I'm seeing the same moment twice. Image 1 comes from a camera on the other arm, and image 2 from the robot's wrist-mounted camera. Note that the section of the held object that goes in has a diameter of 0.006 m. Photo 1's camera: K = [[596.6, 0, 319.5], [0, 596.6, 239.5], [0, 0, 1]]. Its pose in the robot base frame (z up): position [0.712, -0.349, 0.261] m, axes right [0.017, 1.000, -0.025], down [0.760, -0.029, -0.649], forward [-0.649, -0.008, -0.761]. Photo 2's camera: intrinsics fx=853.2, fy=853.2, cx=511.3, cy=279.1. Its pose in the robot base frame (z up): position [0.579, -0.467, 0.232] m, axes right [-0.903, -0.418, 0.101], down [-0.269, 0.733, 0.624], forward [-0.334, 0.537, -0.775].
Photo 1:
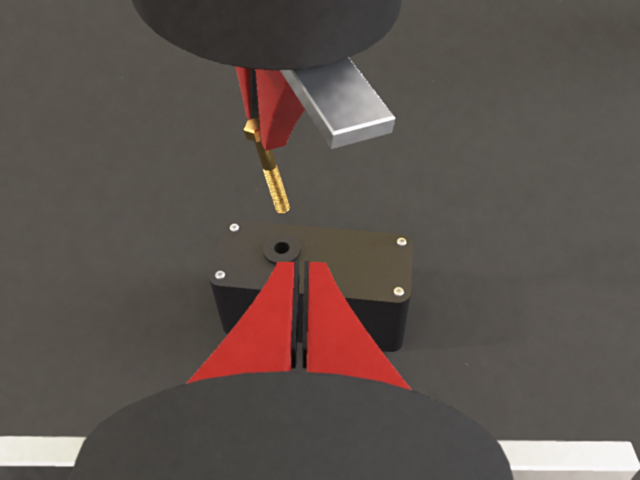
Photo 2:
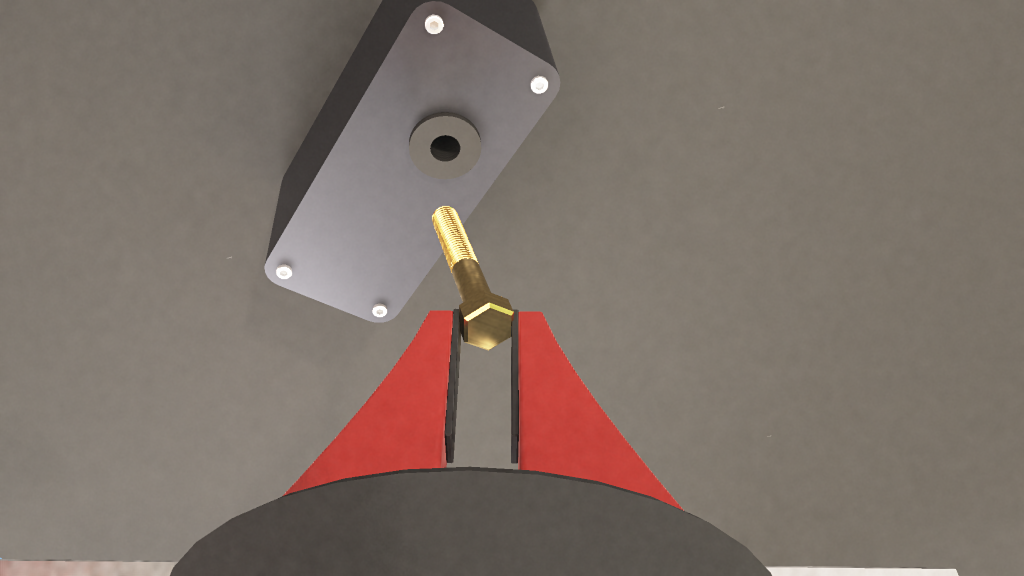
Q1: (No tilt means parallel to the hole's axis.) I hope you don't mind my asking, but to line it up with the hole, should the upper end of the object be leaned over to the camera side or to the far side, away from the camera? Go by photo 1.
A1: Camera side
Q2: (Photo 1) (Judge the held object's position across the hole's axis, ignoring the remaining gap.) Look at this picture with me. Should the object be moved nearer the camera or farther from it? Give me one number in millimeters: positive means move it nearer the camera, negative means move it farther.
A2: -1 mm
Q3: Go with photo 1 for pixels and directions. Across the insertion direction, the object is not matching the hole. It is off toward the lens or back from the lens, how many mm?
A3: Toward the lens, 1 mm.
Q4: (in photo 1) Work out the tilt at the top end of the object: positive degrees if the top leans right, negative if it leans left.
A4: -9°
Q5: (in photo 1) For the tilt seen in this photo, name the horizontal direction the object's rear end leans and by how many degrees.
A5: Left, 9°
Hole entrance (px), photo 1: (281, 247)
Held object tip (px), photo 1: (283, 208)
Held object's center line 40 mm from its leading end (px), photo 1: (259, 133)
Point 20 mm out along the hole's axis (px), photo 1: (278, 219)
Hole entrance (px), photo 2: (445, 148)
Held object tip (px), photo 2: (444, 217)
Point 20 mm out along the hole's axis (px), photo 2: (448, 192)
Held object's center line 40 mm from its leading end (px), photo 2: (483, 314)
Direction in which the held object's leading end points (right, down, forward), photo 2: [-0.25, -0.52, 0.82]
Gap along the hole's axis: 27 mm
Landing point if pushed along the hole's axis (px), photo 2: (440, 156)
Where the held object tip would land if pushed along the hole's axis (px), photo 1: (287, 248)
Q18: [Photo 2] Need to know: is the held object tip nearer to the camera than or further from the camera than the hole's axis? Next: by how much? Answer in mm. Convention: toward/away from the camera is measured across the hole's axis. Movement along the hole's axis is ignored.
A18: Further, 2 mm
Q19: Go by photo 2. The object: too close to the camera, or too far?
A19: Too far
